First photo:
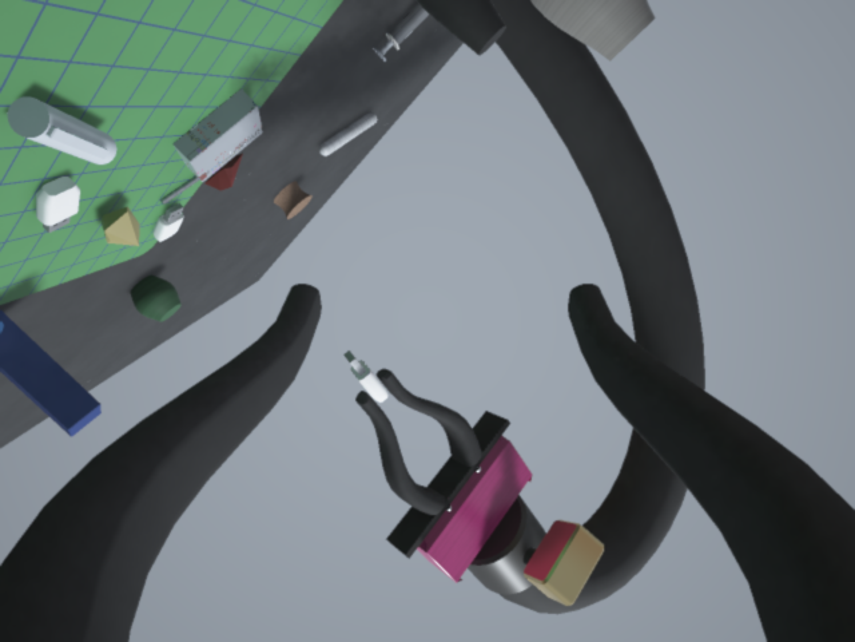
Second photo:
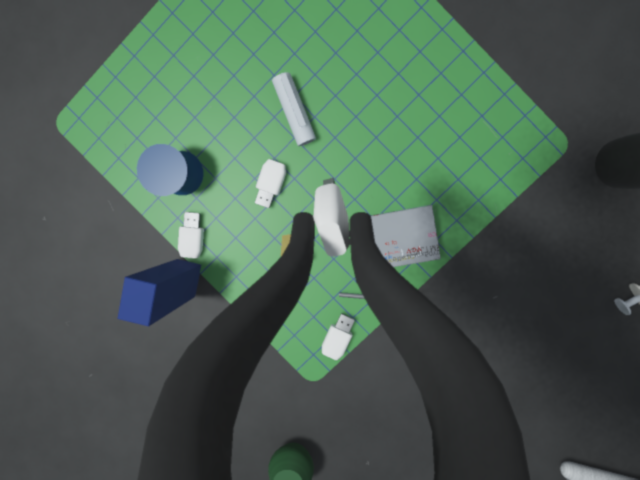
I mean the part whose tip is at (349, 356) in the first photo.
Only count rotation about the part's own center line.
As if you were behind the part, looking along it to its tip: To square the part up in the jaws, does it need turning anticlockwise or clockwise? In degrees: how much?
Clockwise, 15.8 deg

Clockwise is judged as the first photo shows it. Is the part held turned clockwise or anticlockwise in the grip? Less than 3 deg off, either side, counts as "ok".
Clockwise

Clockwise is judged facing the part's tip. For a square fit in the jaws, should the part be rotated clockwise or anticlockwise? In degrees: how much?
Anticlockwise, 15.8 deg
